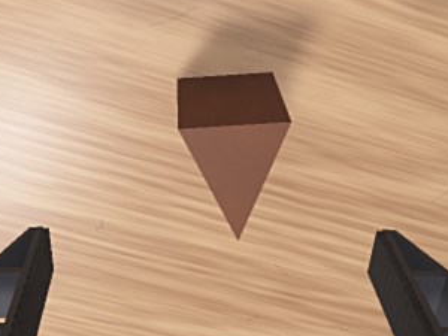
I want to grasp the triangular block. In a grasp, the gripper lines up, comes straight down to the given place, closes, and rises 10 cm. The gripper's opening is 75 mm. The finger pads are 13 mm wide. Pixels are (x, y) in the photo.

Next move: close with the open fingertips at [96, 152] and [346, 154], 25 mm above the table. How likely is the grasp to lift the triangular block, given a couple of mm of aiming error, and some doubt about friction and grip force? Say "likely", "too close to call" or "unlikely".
likely
